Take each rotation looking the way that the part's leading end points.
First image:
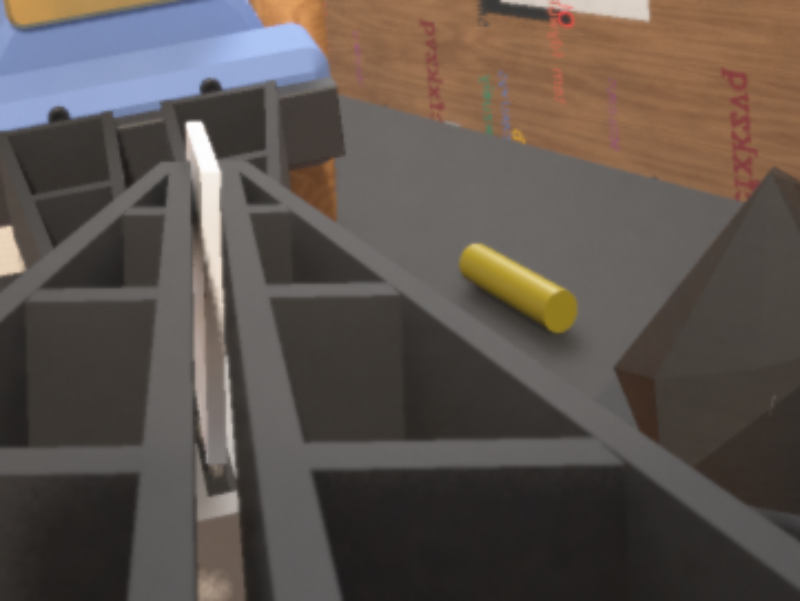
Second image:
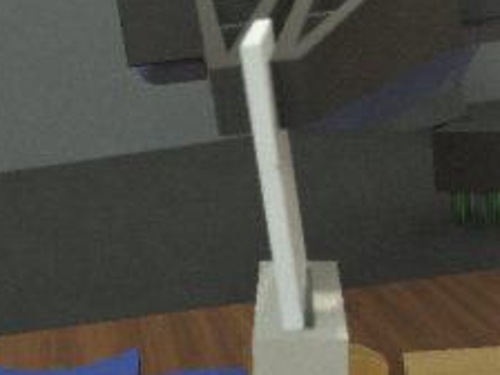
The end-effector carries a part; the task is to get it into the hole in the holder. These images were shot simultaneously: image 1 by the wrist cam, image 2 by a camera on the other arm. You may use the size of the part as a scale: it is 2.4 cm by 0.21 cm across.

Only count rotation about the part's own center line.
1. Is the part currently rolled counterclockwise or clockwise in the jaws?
Counterclockwise
